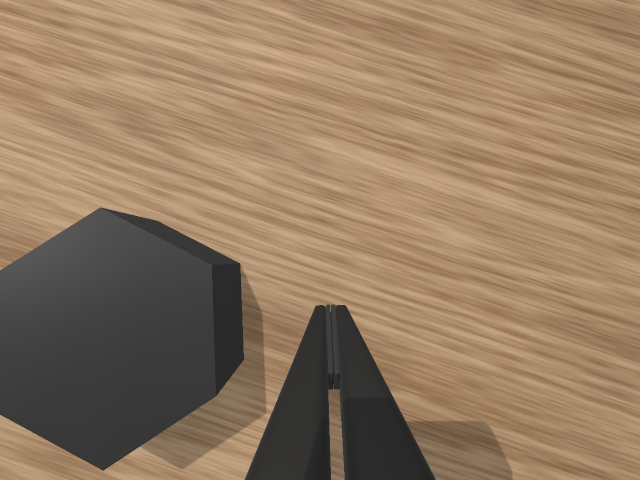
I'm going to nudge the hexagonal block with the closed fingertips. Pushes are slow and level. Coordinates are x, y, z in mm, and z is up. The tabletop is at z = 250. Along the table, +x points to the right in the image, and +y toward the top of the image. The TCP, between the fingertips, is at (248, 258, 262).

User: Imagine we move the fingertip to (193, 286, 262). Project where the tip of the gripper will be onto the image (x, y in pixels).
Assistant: (187, 240)

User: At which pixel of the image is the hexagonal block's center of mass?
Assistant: (135, 324)

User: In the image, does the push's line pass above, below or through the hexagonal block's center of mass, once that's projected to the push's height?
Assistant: Above it

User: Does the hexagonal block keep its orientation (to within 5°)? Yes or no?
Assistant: No

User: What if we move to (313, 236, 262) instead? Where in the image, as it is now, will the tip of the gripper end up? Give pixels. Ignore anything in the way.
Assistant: (502, 372)
